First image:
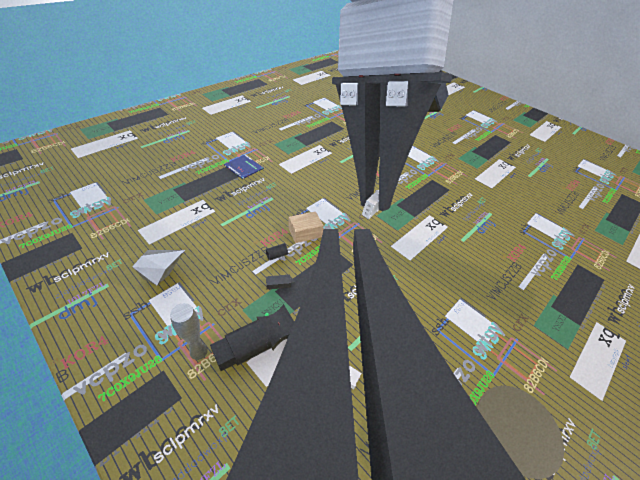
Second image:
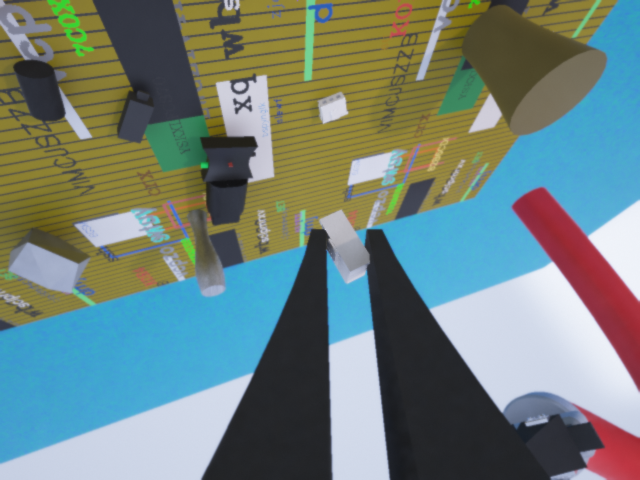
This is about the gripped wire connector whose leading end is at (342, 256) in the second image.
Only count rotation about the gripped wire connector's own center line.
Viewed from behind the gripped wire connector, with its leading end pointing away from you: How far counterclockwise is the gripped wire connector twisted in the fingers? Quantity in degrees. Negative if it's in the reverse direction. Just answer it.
27
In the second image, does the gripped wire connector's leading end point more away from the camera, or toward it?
away
